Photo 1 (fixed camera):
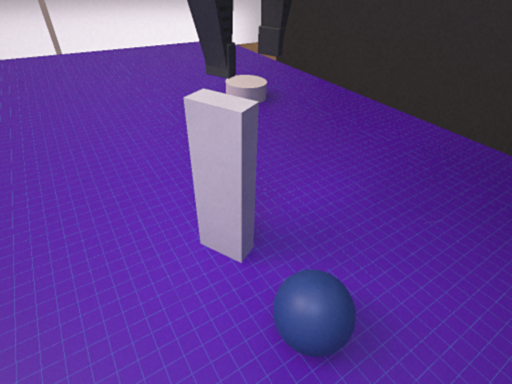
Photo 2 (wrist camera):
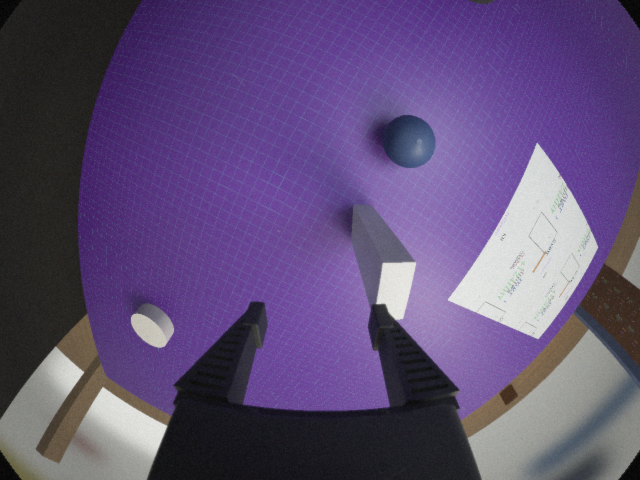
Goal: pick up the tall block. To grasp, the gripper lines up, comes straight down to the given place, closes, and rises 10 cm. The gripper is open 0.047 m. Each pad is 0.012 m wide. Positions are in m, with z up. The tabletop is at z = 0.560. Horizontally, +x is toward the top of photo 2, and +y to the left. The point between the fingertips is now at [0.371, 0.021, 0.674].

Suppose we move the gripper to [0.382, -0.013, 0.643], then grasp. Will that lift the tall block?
Yes

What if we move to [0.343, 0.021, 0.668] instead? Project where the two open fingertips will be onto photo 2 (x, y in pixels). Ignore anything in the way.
[275, 345] and [361, 346]

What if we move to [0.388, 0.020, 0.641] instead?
[277, 251] and [364, 252]

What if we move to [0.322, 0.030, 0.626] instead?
[274, 321] and [338, 323]

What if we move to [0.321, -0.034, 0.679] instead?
[372, 383] and [444, 374]

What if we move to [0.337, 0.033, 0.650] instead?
[262, 329] and [338, 332]

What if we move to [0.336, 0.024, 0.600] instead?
[285, 288] and [344, 289]

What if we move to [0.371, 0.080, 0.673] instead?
[162, 302] and [241, 312]
